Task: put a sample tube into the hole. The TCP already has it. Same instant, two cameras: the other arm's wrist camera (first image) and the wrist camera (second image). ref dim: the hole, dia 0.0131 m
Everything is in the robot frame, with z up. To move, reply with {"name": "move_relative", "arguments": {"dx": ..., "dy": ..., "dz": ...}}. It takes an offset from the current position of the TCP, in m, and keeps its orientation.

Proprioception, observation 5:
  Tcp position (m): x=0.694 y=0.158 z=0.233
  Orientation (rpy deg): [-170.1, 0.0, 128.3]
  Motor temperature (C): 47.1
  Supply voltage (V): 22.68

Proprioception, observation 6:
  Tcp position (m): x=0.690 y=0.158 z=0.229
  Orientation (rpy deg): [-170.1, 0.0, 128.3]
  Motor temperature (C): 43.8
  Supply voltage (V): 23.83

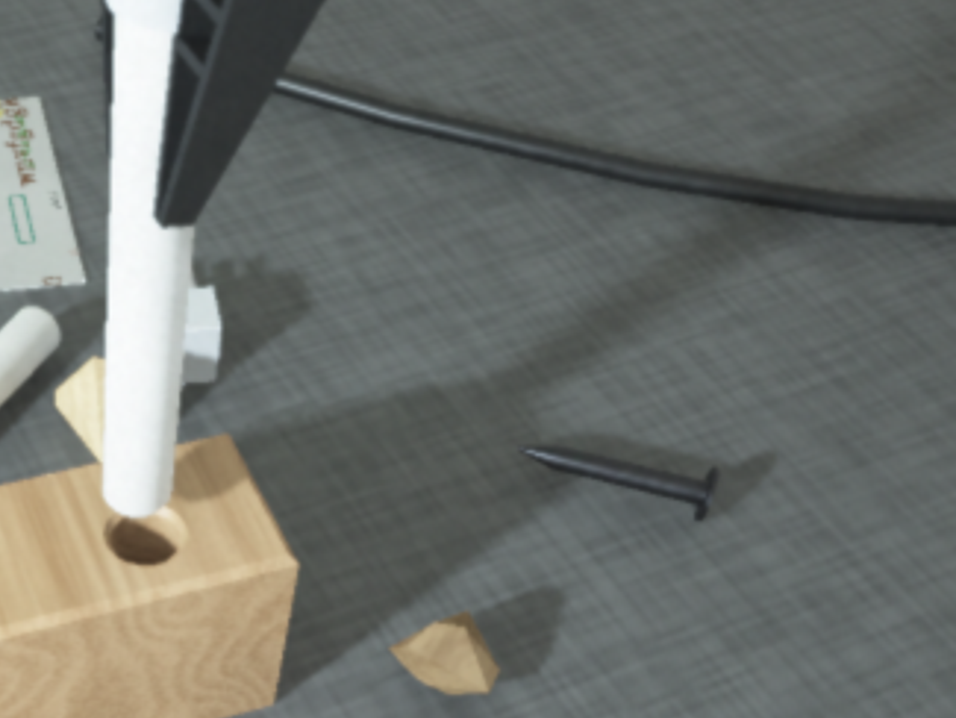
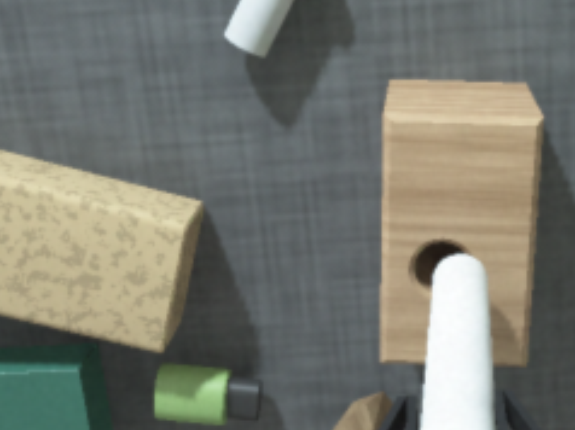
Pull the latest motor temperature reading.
43.8 C
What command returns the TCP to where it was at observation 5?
{"name": "move_relative", "arguments": {"dx": 0.004, "dy": 0.000, "dz": 0.004}}
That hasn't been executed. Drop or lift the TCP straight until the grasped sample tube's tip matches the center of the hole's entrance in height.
{"name": "move_relative", "arguments": {"dx": 0.000, "dy": 0.000, "dz": -0.007}}
